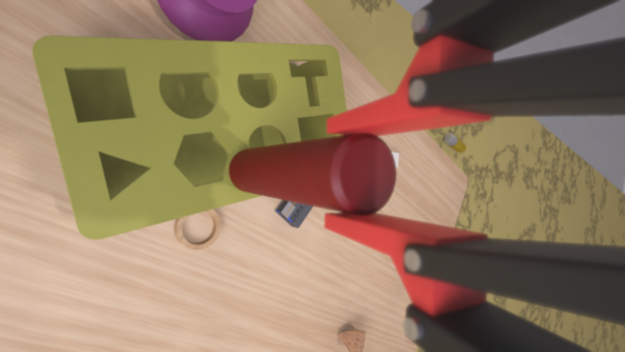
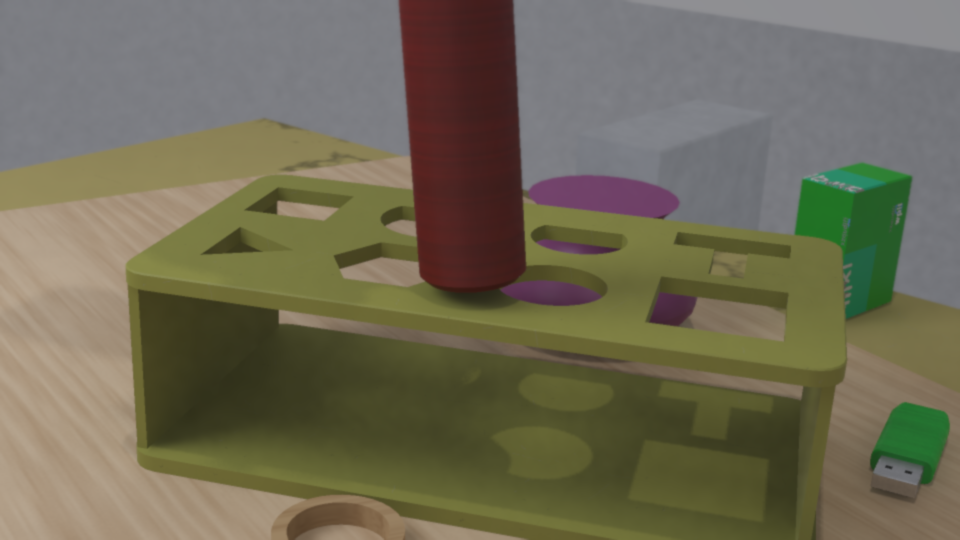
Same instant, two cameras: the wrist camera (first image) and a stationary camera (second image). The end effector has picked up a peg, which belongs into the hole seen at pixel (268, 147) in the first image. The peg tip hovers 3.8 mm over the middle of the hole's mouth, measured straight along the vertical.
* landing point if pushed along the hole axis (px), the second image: (472, 291)
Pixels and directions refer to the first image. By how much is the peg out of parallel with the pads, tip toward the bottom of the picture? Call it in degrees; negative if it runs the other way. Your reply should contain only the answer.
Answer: 0
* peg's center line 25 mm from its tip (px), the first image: (264, 171)
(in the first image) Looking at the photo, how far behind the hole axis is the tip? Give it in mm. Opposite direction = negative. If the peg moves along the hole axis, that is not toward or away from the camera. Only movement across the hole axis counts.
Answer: -16.4
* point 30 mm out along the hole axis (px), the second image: (559, 173)
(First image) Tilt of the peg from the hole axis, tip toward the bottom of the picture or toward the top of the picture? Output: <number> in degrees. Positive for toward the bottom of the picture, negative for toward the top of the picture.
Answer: 0
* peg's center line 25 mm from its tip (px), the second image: (467, 181)
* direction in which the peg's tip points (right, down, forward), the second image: [0.06, 0.95, 0.31]
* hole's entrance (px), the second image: (551, 284)
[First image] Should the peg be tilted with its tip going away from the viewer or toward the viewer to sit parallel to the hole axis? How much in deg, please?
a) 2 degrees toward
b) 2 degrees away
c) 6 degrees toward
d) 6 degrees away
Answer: c
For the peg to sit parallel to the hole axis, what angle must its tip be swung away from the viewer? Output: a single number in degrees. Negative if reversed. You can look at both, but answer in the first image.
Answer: -6
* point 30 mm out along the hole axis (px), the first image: (293, 144)
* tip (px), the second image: (473, 277)
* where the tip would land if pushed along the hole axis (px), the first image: (246, 170)
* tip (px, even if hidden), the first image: (249, 170)
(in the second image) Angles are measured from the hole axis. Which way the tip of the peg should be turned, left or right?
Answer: It should be turned to the left.
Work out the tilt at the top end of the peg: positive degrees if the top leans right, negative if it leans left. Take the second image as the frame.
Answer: -6°
